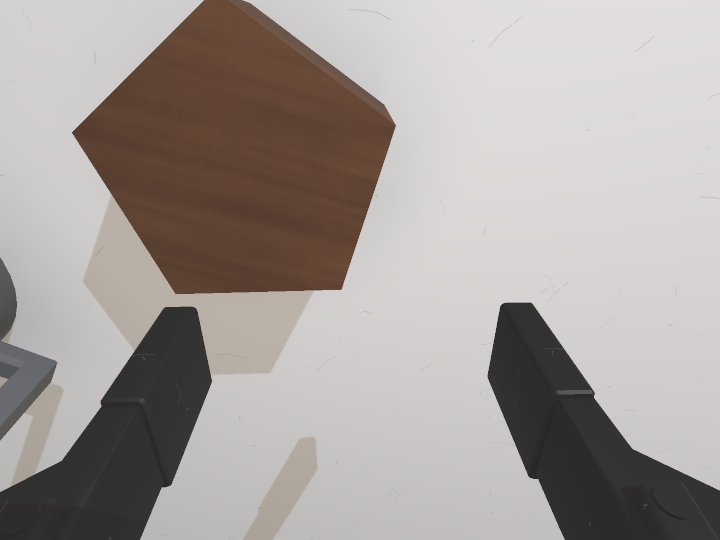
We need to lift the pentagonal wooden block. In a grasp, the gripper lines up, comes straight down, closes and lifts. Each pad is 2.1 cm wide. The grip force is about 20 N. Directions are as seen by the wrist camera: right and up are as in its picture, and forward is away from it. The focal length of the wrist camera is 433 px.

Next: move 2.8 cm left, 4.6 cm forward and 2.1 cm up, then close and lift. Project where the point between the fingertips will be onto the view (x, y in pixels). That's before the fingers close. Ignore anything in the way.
(273, 262)

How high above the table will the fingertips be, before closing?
2.3 cm

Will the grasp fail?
No.

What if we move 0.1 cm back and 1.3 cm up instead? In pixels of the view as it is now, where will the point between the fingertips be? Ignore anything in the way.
(350, 291)
